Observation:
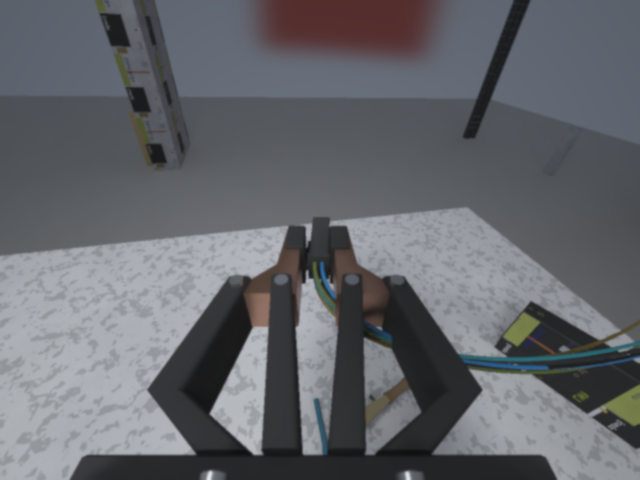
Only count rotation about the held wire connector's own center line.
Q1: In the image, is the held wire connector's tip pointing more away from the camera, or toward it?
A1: Away
